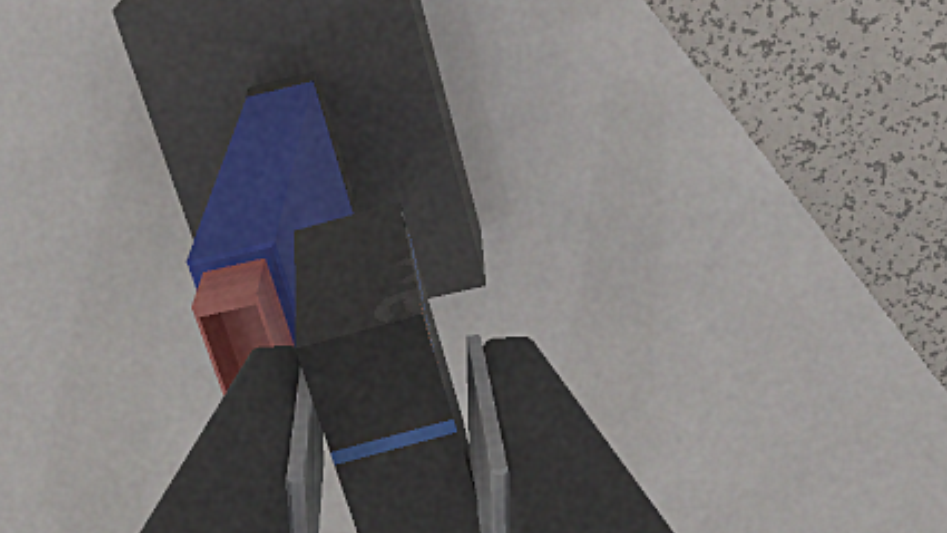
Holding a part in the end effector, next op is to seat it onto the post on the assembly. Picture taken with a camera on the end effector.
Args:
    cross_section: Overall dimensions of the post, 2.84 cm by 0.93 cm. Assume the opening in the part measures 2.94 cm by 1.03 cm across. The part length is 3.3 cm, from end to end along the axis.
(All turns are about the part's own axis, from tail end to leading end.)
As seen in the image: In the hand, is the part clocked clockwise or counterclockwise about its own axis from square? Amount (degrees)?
13° counterclockwise
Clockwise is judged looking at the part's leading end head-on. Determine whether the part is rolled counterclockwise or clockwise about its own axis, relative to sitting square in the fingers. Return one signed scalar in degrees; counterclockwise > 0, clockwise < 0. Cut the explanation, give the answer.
-13
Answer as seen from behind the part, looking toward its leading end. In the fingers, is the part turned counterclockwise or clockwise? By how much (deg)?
13° counterclockwise
